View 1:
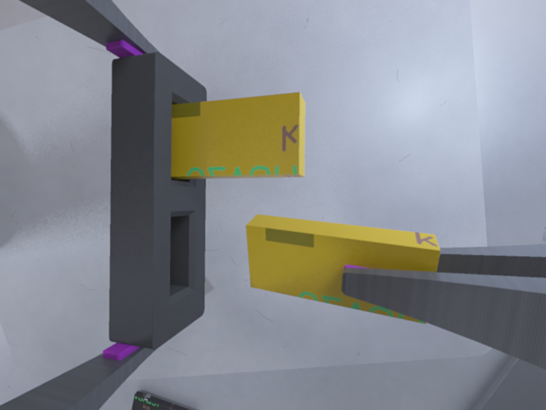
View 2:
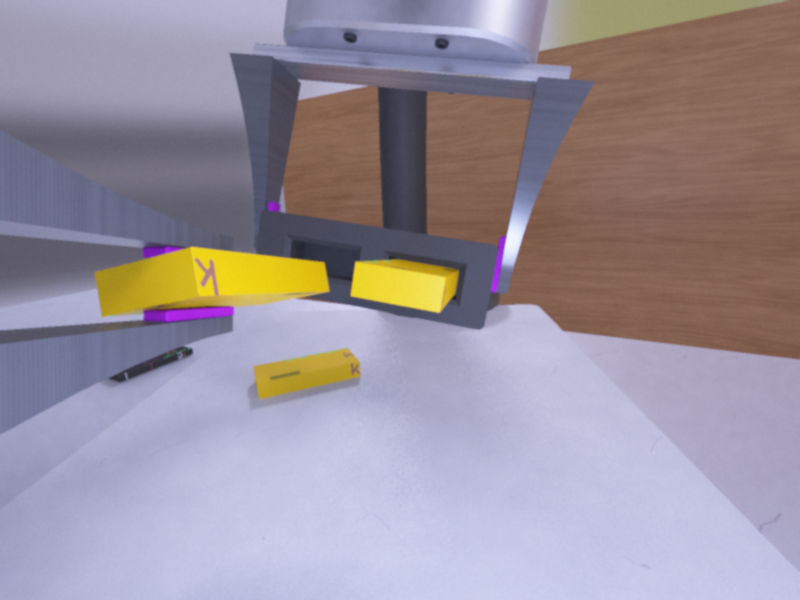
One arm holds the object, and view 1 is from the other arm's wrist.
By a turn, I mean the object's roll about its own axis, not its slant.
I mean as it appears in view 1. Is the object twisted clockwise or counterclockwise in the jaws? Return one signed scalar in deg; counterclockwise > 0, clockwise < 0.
11
